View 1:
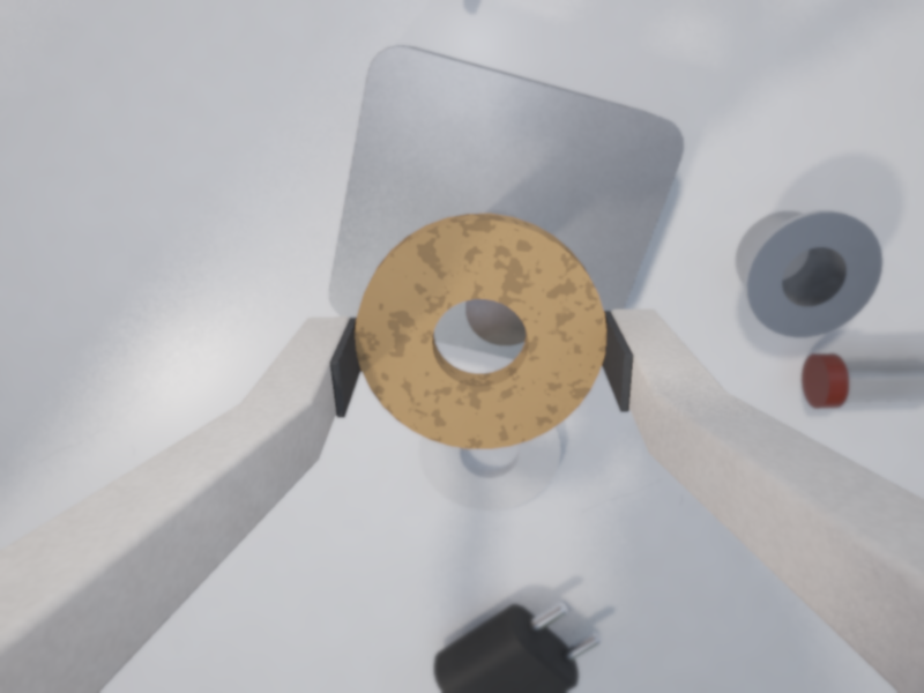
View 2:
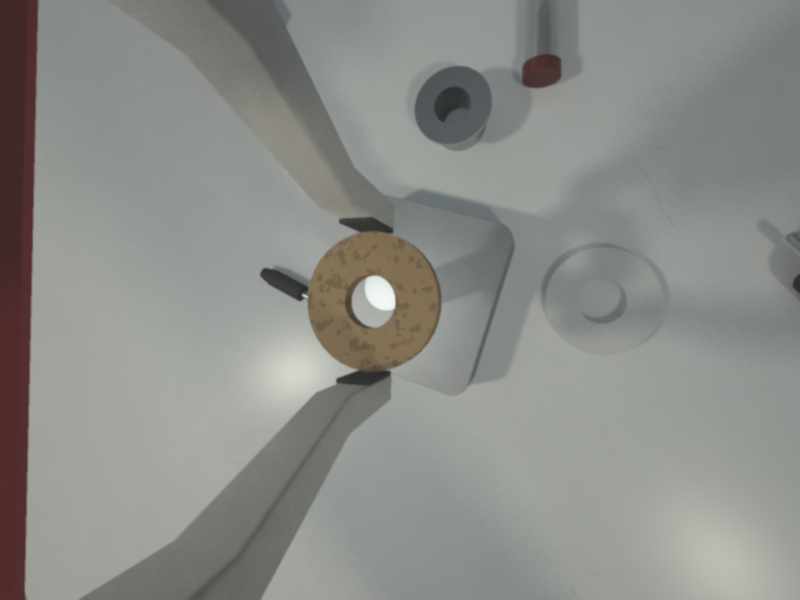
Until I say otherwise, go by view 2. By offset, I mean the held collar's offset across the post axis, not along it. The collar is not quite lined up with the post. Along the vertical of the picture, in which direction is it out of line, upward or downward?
Downward
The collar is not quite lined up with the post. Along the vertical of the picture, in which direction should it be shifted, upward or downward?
Upward
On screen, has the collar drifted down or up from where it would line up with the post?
Down
